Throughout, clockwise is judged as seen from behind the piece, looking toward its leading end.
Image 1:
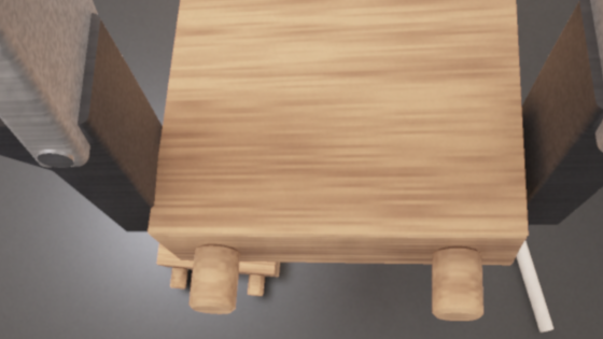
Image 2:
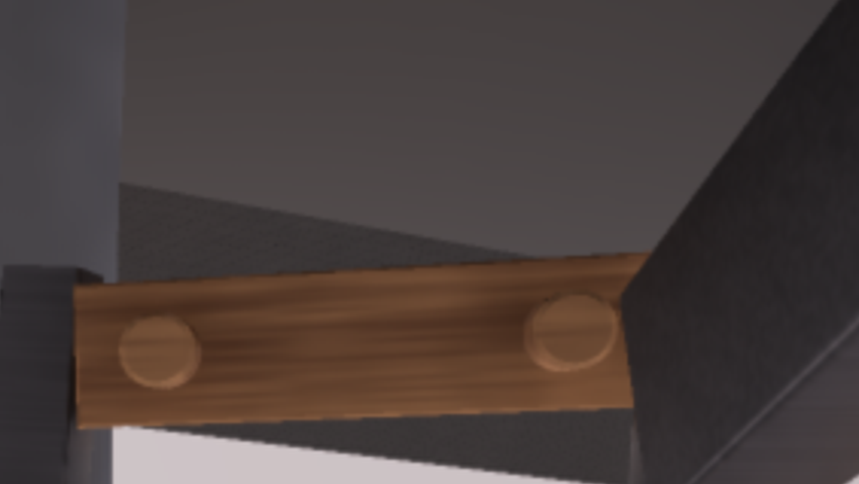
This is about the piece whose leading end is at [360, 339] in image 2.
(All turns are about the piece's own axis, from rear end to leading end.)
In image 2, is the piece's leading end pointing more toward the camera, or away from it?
toward
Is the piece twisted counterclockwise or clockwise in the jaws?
clockwise
